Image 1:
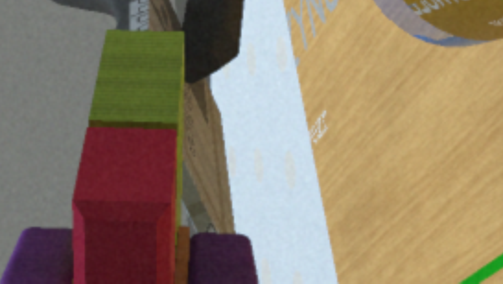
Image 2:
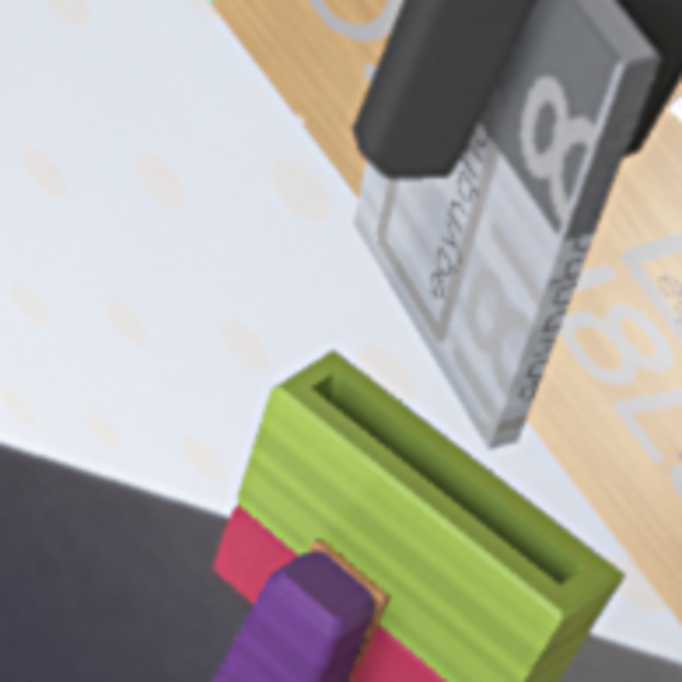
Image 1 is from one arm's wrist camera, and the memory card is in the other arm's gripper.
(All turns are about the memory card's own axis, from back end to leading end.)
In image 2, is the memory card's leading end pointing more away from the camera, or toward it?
away
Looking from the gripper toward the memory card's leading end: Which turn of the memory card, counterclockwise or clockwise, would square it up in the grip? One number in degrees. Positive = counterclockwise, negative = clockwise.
-11.1
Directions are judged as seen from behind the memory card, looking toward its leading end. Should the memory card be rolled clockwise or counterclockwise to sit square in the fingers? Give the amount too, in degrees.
clockwise, 11.1 degrees
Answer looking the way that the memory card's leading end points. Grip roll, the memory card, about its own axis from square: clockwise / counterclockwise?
counterclockwise
